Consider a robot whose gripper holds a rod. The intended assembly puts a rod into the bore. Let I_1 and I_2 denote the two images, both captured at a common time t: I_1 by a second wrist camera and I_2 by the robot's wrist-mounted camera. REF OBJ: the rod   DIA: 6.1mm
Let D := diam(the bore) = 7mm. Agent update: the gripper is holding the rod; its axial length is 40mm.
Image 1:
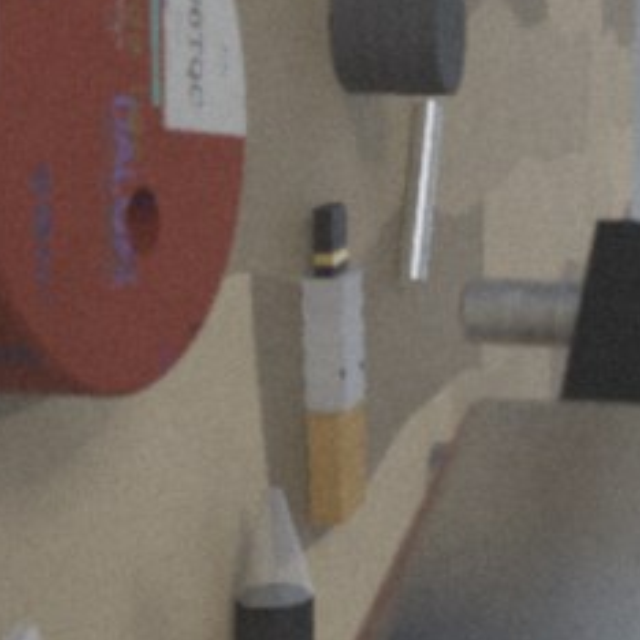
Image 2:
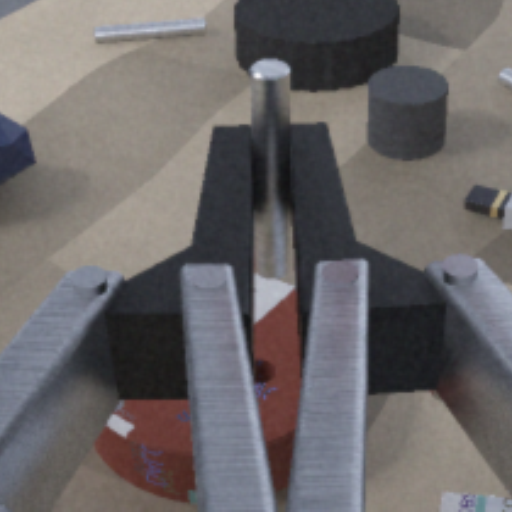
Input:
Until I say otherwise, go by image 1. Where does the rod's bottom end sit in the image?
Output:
x=466, y=310
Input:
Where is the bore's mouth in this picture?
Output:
x=143, y=222
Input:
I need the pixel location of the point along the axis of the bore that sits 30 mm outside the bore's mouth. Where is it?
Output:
x=453, y=232
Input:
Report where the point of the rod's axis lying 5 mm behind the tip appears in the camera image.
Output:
x=520, y=312
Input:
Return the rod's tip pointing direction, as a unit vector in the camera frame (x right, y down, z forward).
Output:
[-1.00, -0.04, 0.09]
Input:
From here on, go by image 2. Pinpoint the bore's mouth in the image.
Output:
x=258, y=371
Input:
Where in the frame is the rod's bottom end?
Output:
x=273, y=269
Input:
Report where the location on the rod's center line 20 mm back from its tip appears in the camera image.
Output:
x=271, y=174
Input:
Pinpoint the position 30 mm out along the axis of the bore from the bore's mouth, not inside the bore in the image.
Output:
x=253, y=254
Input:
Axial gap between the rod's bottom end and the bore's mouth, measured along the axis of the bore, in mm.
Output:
32.0 mm
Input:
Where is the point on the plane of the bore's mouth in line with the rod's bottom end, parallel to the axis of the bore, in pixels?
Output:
x=277, y=395
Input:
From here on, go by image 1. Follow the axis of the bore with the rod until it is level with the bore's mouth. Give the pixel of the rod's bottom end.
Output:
x=127, y=298
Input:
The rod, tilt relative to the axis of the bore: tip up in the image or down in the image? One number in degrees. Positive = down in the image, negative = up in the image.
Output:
-1
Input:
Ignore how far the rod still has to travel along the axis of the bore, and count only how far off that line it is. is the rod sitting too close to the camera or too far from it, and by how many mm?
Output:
too close to the camera, 2.8 mm
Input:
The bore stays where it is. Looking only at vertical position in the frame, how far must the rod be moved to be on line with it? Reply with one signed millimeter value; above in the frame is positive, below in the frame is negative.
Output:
+7.1 mm
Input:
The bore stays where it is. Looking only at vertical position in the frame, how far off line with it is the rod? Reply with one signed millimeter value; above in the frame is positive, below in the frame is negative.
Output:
-7.1 mm
